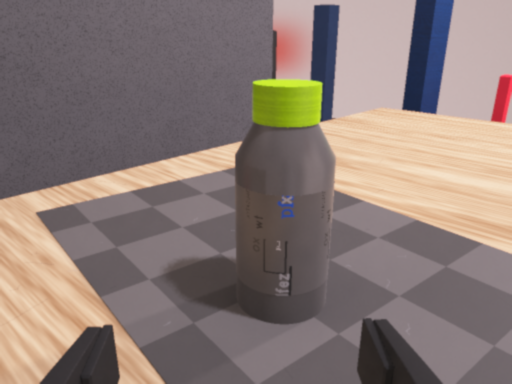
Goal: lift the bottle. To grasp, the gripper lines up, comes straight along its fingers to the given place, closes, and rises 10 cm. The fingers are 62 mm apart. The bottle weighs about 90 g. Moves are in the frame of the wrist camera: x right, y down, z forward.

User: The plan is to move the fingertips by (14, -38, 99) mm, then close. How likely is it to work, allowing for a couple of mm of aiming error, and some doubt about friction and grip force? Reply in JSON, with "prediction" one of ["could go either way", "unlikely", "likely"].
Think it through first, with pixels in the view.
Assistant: Open fingertips: (212, 196) and (337, 194)
Their height above the table: 45 mm
Way in: clear.
The fingers overlap it by 40 mm from their tips.
Width at the pads: 42 mm
Once gripped, the pads press on it about 10° from head-on.
Weight: about 90 g
Center of mass: (283, 212)
The pads can hold that.
Answer: {"prediction": "likely"}

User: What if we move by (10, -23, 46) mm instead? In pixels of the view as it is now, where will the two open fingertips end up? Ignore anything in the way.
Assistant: (187, 238) and (356, 236)

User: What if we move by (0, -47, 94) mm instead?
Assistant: (182, 178) and (311, 176)

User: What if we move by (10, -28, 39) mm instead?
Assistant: (184, 225) and (361, 223)

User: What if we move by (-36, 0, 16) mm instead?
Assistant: (10, 329) and (223, 324)

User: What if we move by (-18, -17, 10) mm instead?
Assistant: (64, 276) and (287, 271)

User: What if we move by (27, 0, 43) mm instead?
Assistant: (233, 305) and (405, 301)
